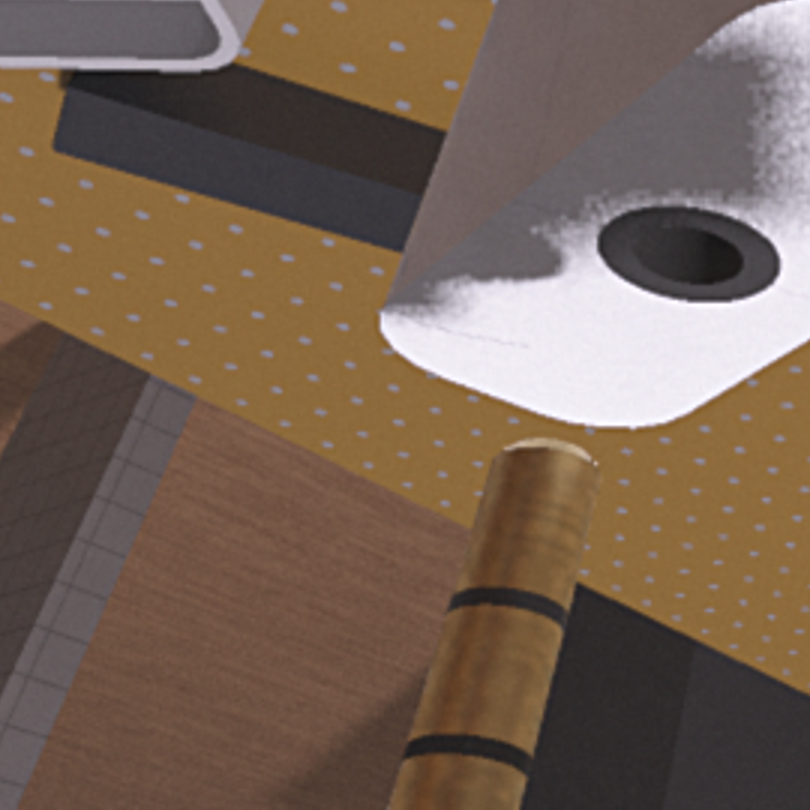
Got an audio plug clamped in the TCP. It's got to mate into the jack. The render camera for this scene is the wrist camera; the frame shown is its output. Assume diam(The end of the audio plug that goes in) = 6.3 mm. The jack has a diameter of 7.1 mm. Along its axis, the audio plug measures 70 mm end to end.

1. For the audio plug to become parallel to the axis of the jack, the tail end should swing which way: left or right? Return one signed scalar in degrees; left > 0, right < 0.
0
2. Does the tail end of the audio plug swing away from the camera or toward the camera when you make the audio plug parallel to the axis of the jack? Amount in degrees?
0°
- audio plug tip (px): (551,455)
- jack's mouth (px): (690,256)
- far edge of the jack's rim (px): (682,282)
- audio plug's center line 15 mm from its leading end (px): (477,722)
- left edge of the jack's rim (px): (635,245)
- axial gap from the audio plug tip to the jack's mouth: 14 mm
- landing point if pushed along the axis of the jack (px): (606,254)
